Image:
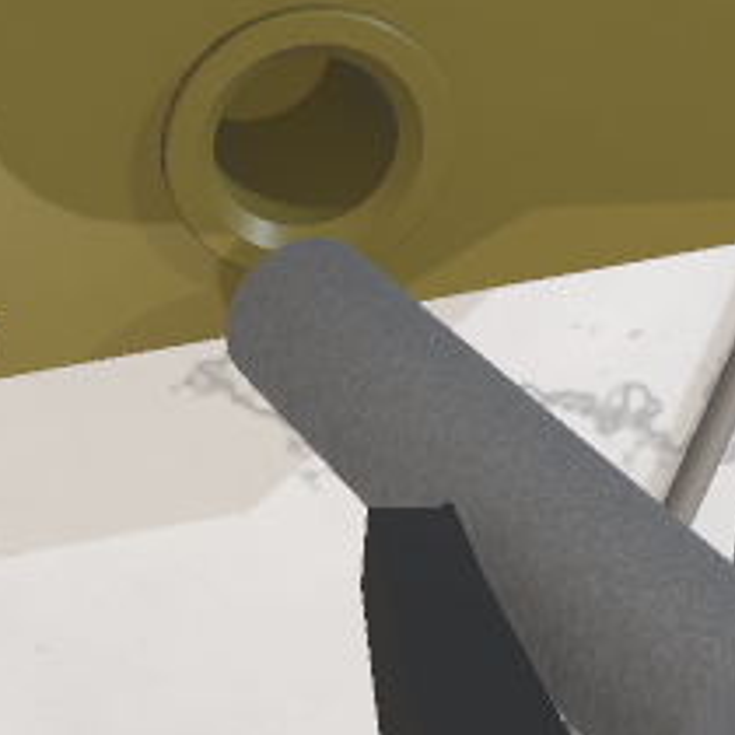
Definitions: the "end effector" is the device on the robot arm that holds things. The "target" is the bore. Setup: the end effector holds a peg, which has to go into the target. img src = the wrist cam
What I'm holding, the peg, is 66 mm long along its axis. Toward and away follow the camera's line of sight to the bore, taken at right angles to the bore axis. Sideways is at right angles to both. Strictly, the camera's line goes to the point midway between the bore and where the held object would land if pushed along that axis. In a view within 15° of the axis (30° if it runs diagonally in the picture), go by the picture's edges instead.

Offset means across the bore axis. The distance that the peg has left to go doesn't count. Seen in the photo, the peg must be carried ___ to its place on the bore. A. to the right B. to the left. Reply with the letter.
A

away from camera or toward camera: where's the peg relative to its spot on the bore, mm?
away from camera, 14 mm

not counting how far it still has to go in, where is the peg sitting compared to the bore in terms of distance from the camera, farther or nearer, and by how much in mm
farther, 14 mm

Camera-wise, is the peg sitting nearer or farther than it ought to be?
farther

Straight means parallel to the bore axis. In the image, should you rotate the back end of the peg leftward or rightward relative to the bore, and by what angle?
Leftward, 14°

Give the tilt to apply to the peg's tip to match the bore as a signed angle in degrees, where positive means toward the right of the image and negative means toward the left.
+14°
